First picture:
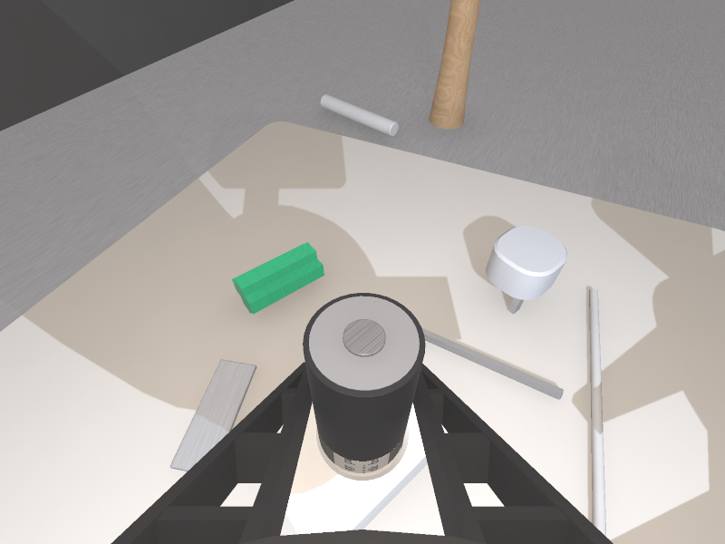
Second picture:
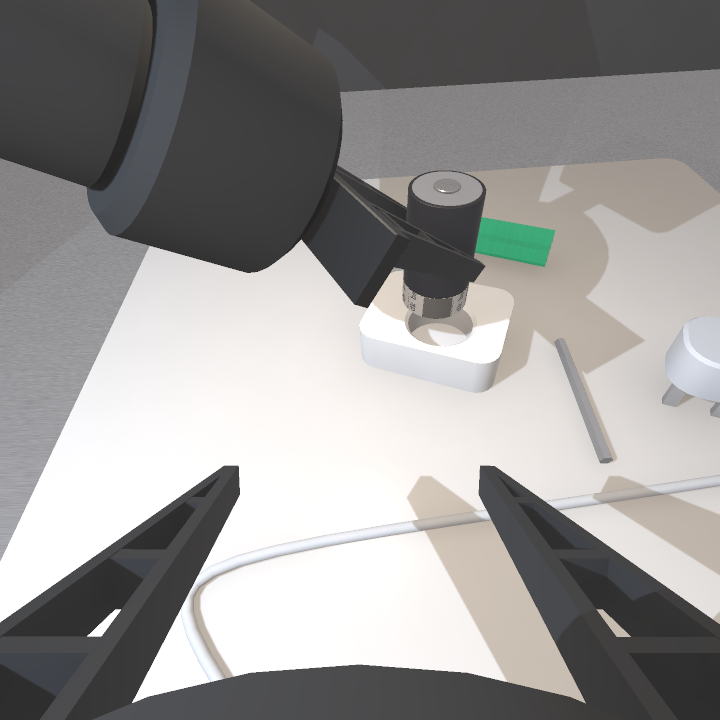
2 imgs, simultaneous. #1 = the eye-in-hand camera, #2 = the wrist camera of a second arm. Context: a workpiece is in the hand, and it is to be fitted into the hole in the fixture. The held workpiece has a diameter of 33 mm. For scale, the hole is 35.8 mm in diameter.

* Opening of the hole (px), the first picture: (362,429)
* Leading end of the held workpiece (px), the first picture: (361,427)
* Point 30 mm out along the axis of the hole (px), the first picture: (362,400)
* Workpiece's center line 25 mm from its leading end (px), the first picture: (362,398)
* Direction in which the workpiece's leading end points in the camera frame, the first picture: [-0.02, 0.68, 0.73]
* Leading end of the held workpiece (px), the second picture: (433,297)
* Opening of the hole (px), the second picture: (440,320)
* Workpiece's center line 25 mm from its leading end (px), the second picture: (438,258)
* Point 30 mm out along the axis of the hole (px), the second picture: (444,277)
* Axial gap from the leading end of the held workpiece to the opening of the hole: 18.6 mm
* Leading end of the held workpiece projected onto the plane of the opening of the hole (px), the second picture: (431,323)
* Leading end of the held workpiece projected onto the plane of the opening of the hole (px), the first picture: (361,443)
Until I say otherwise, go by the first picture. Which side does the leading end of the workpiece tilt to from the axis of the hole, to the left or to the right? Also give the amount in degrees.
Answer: 1° left
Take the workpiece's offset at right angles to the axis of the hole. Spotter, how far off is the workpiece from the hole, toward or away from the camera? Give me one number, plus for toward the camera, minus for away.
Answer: +5.6 mm
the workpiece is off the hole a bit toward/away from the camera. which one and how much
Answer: toward, 5.6 mm
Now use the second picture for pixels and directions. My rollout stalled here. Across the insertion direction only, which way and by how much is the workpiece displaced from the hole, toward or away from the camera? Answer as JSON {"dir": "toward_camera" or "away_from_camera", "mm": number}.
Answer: {"dir": "toward_camera", "mm": 3.1}
